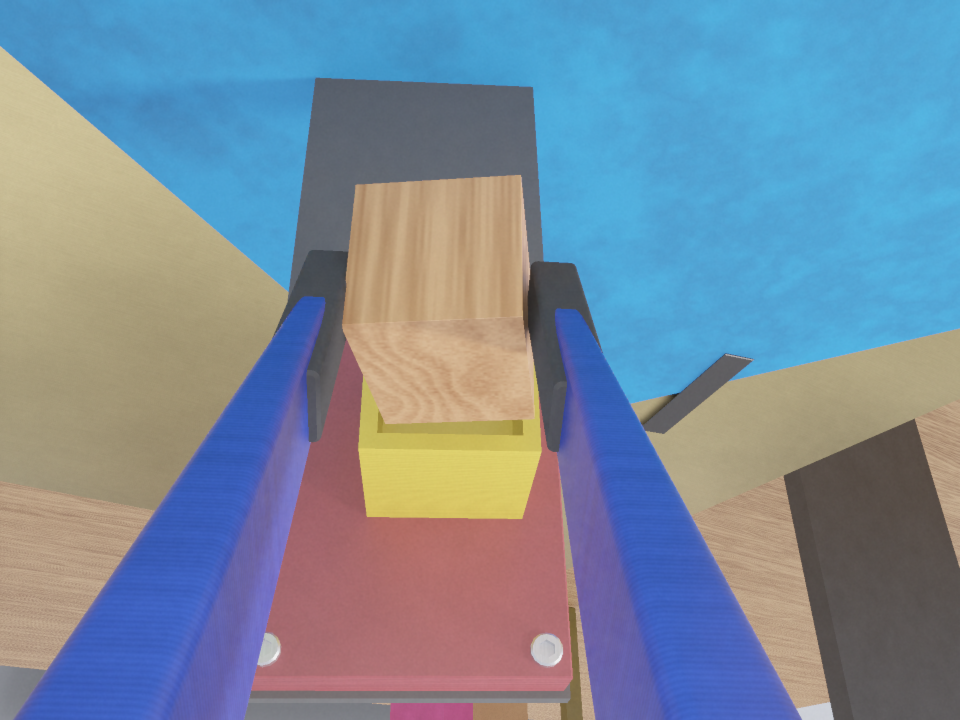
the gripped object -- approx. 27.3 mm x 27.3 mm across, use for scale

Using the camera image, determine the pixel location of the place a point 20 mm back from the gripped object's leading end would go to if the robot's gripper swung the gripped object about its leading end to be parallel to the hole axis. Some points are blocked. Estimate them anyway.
[466, 295]
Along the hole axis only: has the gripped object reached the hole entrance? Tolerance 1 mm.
No
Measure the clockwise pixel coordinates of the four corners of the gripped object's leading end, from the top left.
[394, 300], [532, 293], [534, 419], [385, 424]
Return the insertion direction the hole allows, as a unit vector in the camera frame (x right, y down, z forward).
[-0.06, 0.52, 0.85]
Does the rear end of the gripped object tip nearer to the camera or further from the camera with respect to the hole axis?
Nearer
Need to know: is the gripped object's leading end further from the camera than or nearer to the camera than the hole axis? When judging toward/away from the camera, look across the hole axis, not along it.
Nearer
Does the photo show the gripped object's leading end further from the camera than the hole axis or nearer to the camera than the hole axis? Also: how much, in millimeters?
Nearer, 4 mm
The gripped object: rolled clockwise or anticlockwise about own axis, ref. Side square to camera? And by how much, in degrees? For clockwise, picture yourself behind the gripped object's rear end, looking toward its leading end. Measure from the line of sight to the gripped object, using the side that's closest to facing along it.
Clockwise, 13°
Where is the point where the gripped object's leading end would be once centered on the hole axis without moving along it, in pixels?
[453, 337]
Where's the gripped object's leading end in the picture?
[461, 356]
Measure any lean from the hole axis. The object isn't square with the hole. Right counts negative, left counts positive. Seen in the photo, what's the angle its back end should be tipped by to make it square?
-10°
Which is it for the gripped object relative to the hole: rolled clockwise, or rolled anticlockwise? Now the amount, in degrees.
Clockwise, 1°
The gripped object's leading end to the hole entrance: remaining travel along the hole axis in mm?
13 mm
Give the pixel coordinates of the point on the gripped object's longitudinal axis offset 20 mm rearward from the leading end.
[446, 298]
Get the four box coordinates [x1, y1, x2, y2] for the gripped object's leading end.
[385, 293, 534, 424]
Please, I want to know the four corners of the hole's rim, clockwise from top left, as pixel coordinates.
[383, 311], [518, 315], [523, 435], [377, 432]
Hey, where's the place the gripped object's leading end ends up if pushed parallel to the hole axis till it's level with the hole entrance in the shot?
[458, 389]
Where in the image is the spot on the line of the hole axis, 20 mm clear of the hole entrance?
[454, 316]
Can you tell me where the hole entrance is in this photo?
[451, 371]
